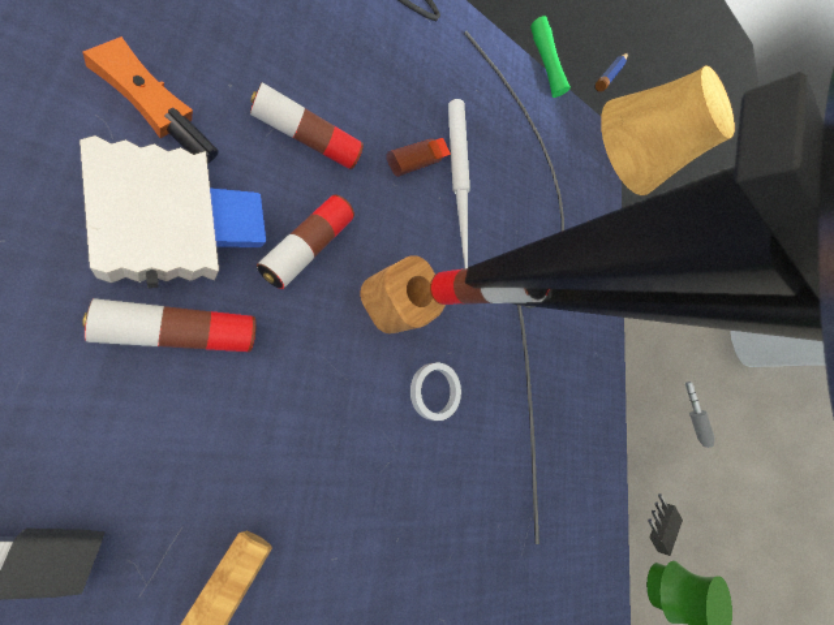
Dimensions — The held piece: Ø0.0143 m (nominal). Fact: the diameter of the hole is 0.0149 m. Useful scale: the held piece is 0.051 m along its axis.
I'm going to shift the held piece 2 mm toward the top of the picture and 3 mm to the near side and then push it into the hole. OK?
No. Swing the held piece's rear end 9° toward the top of the picture, pivoting on its tip. Then make that move, and guide it straight in.
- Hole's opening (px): (420, 291)
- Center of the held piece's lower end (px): (442, 288)
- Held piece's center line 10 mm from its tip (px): (457, 287)
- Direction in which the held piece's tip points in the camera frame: [-0.58, 0.00, 0.82]
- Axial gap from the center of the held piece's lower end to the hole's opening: 12 mm
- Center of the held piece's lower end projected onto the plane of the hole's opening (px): (426, 293)
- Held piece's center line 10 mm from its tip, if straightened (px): (456, 283)
